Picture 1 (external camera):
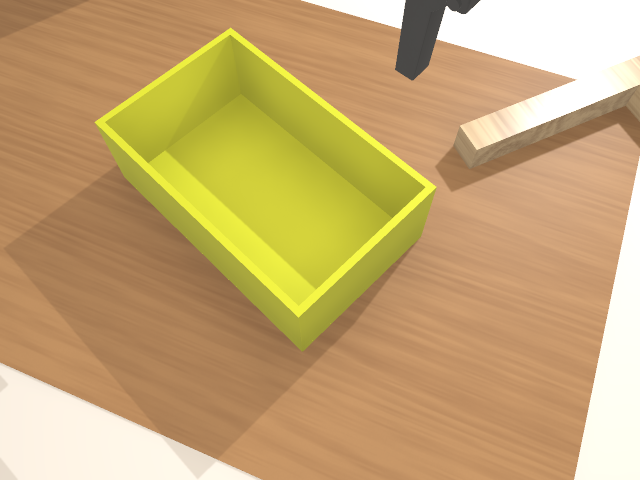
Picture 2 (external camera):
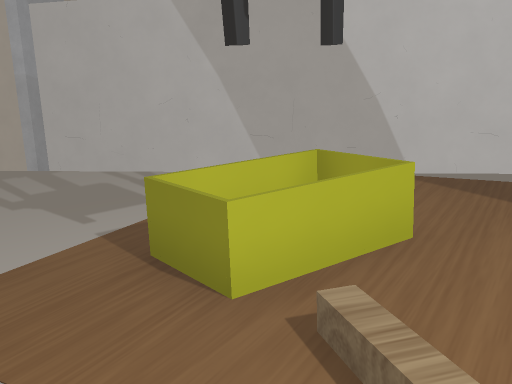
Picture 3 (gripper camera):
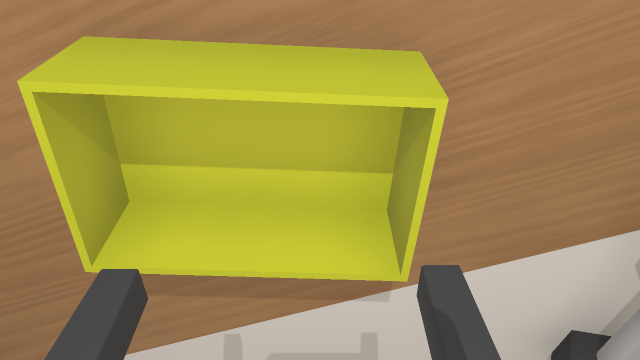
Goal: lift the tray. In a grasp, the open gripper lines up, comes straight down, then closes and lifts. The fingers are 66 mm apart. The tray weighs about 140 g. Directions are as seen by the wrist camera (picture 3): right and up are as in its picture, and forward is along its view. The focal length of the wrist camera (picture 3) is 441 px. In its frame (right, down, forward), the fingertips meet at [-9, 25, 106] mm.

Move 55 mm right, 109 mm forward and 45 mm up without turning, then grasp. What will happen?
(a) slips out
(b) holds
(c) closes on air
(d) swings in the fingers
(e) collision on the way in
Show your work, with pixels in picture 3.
Open fingertips: [346, 140] and [482, 138]
Their height above the table: 20 mm
Way in: clear.
The fingers overlap it by 35 mm from their tips.
Width at the pads: 4 mm
Once gripped, the pads press on it head-on.
Weight: about 140 g
Center of mass: [252, 155], 79 mm horizontally from the middle of where it's gripped
The pads can hold that.
Answer: b

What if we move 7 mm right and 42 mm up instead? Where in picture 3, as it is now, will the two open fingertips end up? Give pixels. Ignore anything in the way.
[173, 110] and [448, 106]

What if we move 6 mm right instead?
[168, 284] and [443, 281]

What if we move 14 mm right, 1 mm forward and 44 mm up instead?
[204, 102] and [477, 98]

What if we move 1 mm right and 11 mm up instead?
[146, 240] and [421, 236]

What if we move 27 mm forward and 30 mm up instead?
[179, 163] and [398, 160]

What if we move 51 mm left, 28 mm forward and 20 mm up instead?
[11, 197] and [228, 194]
